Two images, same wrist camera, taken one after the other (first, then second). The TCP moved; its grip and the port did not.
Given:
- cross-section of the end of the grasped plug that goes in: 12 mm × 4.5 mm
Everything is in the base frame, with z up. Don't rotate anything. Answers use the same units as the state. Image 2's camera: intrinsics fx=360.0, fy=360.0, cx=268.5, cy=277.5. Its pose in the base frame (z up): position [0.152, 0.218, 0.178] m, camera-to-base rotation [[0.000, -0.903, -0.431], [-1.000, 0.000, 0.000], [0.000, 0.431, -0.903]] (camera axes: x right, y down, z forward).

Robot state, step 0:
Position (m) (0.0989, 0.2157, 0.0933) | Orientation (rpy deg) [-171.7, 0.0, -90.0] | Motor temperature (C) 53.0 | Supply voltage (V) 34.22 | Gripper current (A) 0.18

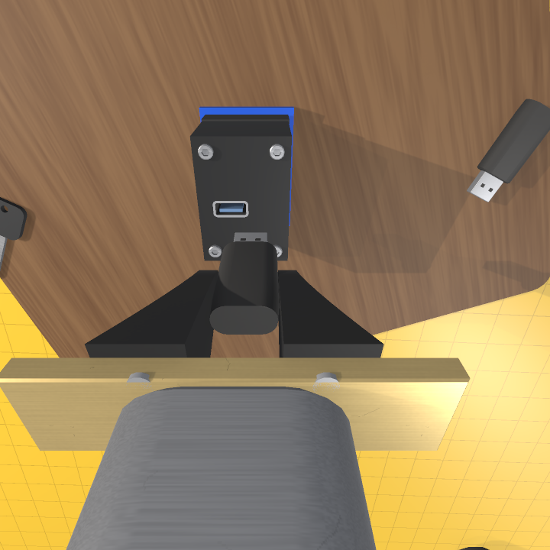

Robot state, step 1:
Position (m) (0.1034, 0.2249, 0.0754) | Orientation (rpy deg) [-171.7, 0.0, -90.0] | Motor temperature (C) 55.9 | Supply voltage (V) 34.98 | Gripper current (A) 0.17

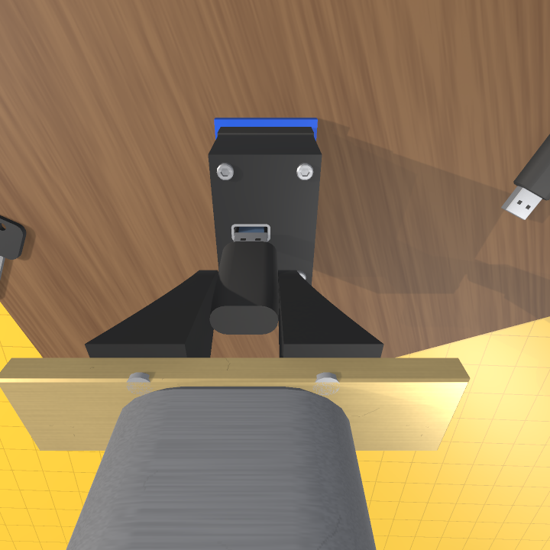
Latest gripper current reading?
0.17 A

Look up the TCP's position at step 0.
(0.0989, 0.2157, 0.0933)
